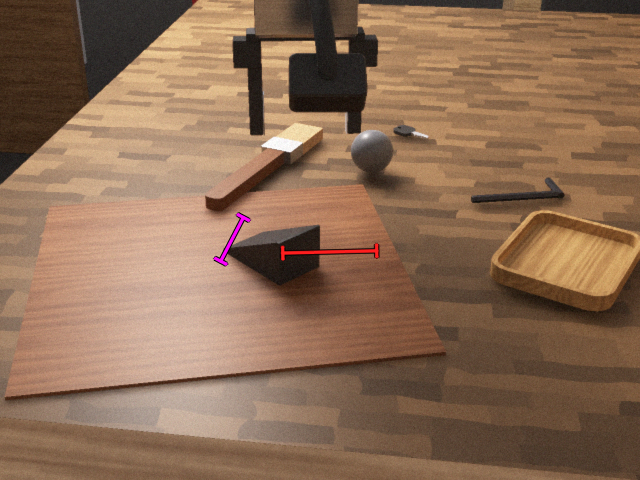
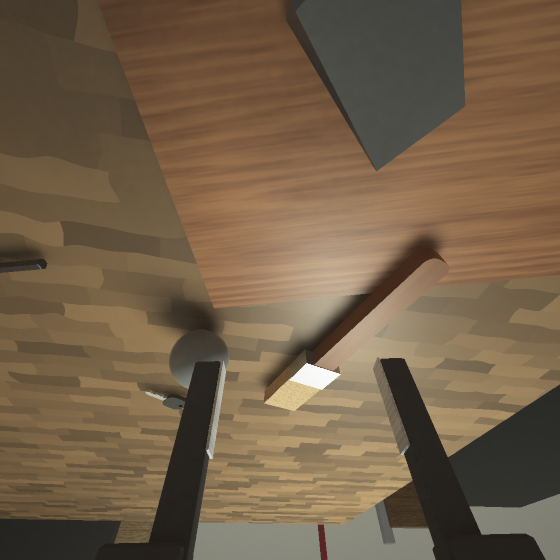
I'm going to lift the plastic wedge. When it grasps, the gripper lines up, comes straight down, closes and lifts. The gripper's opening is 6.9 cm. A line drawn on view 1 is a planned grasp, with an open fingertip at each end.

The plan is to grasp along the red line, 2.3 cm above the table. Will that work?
No.
